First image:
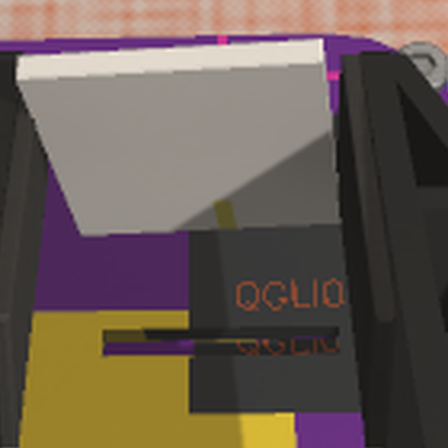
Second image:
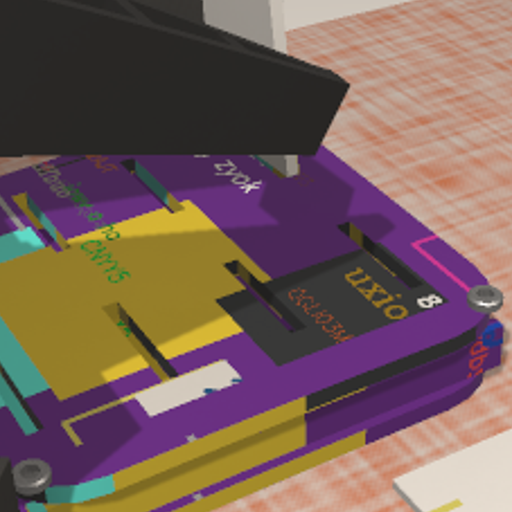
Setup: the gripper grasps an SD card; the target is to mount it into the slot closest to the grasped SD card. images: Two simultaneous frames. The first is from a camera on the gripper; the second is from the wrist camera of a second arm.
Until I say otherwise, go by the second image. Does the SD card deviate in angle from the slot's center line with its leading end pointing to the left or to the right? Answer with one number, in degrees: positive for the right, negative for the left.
4
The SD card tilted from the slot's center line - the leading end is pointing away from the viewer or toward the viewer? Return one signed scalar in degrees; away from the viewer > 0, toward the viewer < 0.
-2
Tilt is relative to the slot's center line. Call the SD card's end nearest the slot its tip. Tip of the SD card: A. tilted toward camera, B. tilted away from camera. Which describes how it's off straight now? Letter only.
A
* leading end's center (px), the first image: (210, 219)
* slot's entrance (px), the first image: (220, 341)
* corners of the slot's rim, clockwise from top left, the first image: (102, 329), (339, 325), (340, 353), (101, 357)
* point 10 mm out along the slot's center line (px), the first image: (217, 303)
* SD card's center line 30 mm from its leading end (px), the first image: (171, 70)
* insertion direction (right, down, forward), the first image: [0.04, 0.48, 0.88]
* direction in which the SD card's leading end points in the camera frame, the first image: [0.11, 0.43, 0.89]
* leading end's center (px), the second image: (257, 150)
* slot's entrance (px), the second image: (263, 294)
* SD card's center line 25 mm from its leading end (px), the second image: (241, 11)
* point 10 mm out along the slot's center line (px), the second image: (261, 248)
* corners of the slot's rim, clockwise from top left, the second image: (222, 264), (237, 259), (306, 327), (290, 333)
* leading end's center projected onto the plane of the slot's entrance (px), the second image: (262, 294)
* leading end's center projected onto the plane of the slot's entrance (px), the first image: (219, 341)
